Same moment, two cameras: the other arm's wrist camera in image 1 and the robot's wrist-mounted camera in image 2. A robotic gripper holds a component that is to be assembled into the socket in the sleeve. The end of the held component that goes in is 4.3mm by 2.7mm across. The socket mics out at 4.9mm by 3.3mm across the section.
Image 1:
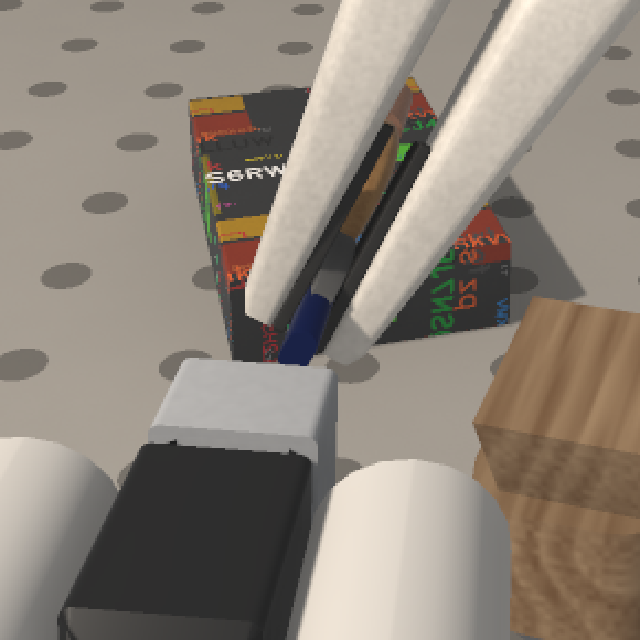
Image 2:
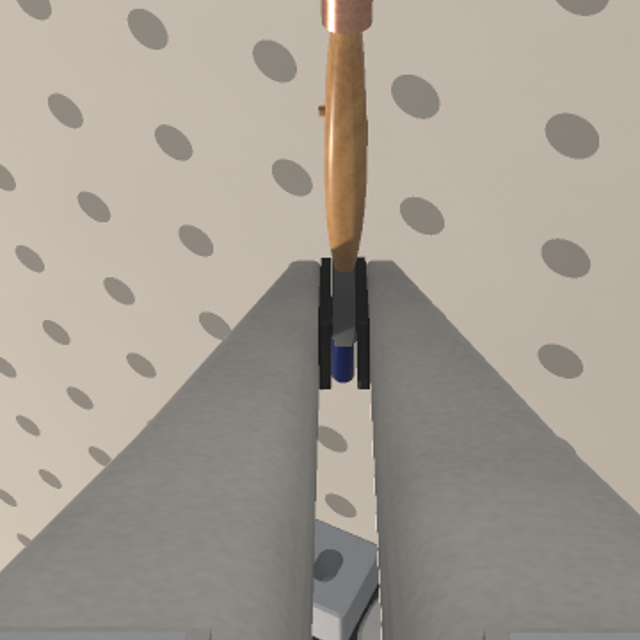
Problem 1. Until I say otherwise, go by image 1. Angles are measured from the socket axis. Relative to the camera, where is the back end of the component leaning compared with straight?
Away from the camera
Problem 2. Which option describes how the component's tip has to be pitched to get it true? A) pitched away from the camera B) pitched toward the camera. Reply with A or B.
A
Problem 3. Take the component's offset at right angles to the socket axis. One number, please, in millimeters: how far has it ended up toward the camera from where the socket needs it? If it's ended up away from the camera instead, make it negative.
-10.3 mm
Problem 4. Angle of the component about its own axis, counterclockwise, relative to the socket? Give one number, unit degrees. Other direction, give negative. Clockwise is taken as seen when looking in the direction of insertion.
26
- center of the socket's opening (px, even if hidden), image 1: [260, 438]
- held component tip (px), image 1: [297, 352]
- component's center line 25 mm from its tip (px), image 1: [344, 226]
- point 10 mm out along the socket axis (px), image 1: [290, 353]
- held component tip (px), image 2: [343, 370]
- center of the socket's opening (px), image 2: [327, 565]
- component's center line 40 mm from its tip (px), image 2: [345, 89]
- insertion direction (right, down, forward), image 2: [0.03, 0.73, 0.68]
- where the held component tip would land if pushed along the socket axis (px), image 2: [344, 498]
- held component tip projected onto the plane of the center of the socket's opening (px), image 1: [222, 565]
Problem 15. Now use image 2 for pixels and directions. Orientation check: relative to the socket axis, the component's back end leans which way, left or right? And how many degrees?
right, 1°
